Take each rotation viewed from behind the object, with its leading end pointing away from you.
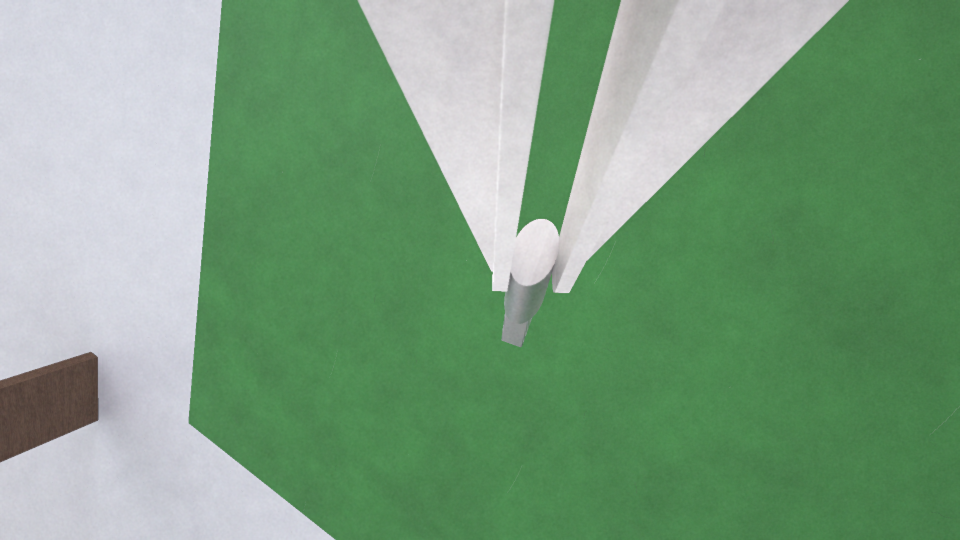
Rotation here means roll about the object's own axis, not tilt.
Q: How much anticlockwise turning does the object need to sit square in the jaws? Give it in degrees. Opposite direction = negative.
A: +19
